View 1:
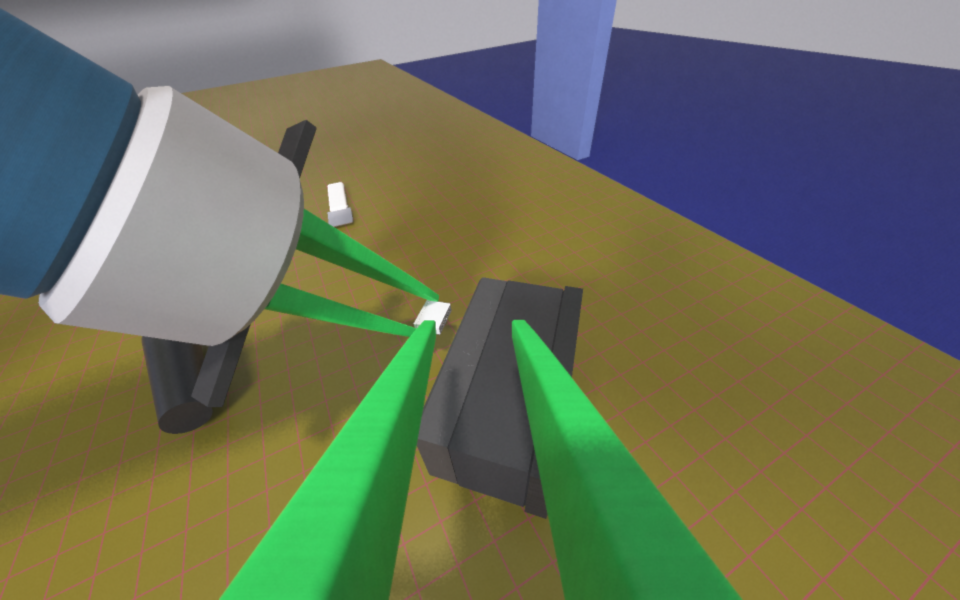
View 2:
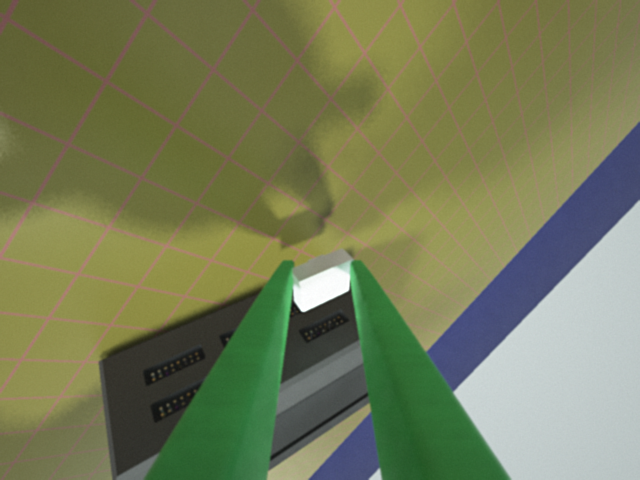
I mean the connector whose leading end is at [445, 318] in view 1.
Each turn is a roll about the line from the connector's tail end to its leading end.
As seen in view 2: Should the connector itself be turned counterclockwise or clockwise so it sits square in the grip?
Clockwise

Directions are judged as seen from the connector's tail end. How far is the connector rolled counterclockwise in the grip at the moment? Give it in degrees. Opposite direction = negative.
32
